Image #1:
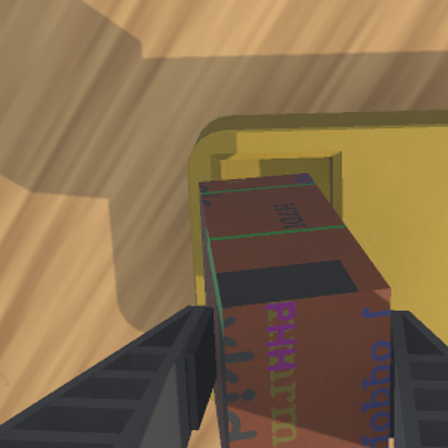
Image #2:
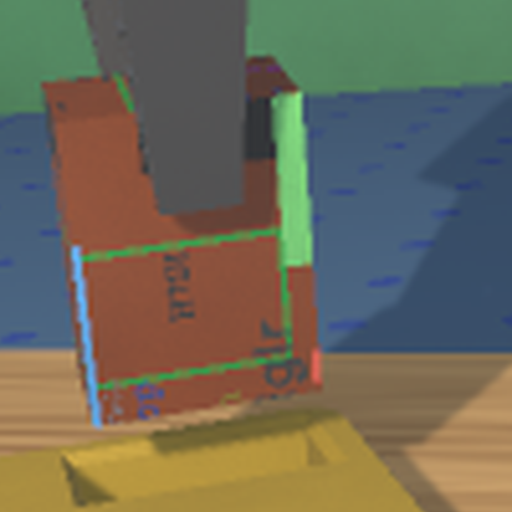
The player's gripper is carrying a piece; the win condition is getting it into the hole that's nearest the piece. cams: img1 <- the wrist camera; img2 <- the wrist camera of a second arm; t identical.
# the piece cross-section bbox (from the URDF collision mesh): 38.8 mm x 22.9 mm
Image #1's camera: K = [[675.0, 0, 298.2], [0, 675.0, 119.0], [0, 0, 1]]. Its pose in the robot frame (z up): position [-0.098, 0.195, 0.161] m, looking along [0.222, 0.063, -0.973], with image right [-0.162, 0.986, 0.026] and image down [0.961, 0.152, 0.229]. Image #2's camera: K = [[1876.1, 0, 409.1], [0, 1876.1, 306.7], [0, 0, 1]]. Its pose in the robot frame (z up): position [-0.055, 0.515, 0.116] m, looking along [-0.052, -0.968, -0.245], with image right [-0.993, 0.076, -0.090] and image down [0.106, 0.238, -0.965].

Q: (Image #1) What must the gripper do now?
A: Tilt the piece's back end 10.0° left, pivoting on its leading end. Shift the piece 0.0047 m right and 0.0014 m away from the camera. Then push it straight in.
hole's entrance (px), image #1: (279, 246)
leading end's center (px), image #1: (257, 263)
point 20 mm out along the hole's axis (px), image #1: (278, 287)
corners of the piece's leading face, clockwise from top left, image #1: (198, 182), (308, 172), (311, 338), (208, 351)
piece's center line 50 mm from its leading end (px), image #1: (306, 412)
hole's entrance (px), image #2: (200, 457)
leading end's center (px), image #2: (198, 380)
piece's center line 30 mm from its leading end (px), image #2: (181, 218)
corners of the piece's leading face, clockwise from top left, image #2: (78, 370), (293, 337), (322, 390), (93, 427)
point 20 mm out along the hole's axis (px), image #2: (186, 346)
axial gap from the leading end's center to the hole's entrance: 0.0124 m
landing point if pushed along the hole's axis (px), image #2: (206, 448)
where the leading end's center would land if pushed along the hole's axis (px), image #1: (259, 240)
